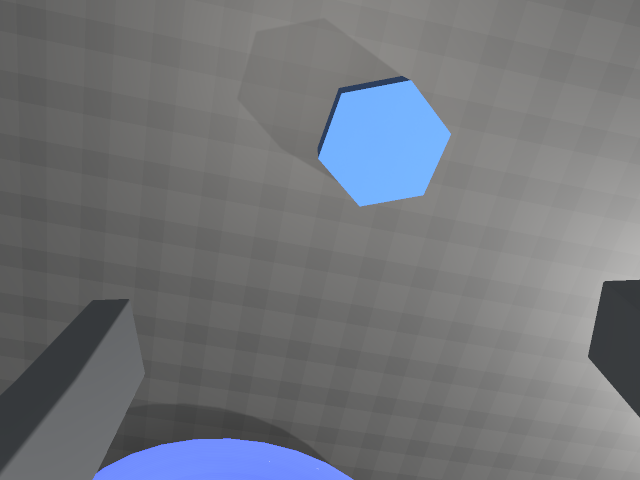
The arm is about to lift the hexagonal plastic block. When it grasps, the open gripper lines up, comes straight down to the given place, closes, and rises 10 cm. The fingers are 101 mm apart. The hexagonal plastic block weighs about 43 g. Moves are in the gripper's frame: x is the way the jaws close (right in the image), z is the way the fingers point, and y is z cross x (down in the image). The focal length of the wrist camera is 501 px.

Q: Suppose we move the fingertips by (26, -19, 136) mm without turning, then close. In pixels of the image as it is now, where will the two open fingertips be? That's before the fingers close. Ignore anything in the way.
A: (281, 132) and (502, 124)

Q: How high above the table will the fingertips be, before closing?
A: 6 mm

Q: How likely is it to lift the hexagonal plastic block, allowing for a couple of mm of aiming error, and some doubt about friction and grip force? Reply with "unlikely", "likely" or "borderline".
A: likely

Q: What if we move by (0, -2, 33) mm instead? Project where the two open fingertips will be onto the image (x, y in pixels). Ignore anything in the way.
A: (174, 266) and (534, 253)
